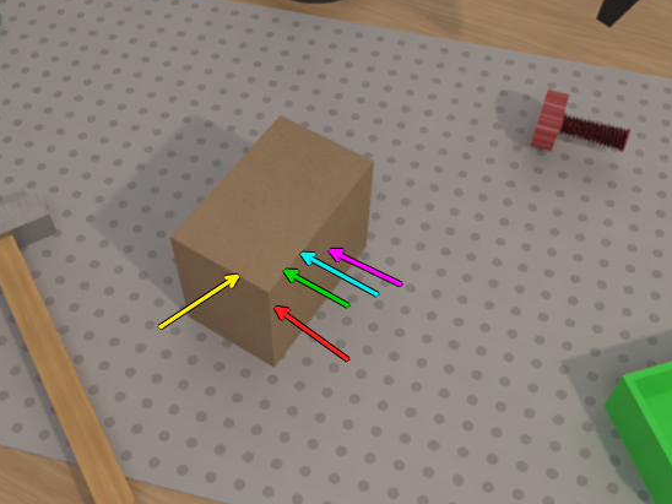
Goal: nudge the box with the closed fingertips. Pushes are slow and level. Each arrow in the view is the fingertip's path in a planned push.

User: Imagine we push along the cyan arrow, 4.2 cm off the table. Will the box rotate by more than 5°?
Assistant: No.
